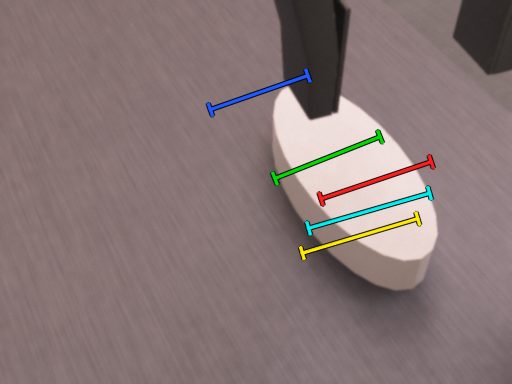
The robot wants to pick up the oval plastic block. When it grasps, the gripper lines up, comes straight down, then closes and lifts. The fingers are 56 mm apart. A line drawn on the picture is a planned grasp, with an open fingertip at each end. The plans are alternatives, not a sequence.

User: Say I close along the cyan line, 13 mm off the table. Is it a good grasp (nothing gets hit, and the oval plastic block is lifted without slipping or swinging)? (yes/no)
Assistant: yes

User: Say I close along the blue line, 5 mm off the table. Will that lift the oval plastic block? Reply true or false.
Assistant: false

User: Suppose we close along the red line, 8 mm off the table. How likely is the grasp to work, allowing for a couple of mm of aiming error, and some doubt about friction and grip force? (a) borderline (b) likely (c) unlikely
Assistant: c
